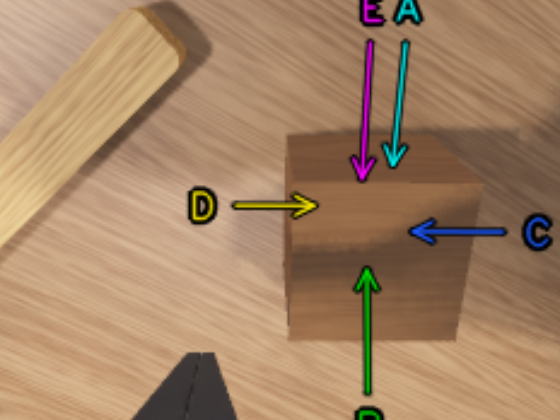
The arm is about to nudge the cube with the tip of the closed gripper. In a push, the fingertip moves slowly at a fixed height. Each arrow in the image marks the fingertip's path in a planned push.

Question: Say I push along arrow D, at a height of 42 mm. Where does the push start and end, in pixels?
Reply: From (235, 205) to (313, 205)

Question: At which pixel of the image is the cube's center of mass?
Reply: (365, 231)

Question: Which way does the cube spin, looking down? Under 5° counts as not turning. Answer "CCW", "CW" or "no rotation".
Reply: CW
